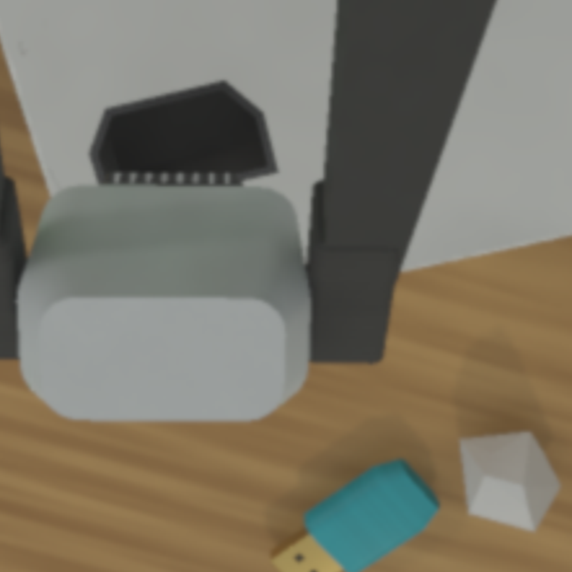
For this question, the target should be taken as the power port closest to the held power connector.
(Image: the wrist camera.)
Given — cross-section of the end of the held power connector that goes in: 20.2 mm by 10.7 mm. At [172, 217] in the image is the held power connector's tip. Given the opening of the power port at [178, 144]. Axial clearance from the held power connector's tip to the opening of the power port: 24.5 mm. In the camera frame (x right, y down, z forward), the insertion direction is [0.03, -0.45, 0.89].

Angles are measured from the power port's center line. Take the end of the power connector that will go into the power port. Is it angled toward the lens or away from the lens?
Away from the lens
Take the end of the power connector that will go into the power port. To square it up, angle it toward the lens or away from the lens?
Toward the lens
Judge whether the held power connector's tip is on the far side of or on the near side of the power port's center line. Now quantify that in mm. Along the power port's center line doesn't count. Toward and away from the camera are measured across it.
0 mm
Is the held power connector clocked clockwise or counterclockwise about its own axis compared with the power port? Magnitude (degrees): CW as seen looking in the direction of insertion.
15° clockwise
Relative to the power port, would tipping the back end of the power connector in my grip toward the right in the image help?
No
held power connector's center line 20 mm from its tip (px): [168, 281]
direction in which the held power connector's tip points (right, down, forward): [-0.01, -0.40, 0.92]
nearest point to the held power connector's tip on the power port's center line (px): [165, 215]
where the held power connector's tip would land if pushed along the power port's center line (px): [184, 146]
